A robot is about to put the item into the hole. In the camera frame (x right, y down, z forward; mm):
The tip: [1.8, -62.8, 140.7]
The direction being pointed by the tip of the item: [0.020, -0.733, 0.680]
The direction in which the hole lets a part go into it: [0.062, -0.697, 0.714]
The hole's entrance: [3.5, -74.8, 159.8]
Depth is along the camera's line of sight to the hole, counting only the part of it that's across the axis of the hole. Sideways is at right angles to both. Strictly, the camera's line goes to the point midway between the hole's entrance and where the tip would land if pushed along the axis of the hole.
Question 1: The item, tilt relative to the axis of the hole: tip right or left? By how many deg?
left, 3°
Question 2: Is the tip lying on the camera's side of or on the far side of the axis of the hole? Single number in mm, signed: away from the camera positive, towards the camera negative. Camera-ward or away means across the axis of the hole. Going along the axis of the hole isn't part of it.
-4.7
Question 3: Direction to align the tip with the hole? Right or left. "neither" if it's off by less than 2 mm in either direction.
neither
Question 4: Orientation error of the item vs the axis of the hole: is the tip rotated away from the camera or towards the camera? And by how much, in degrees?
towards, 3°
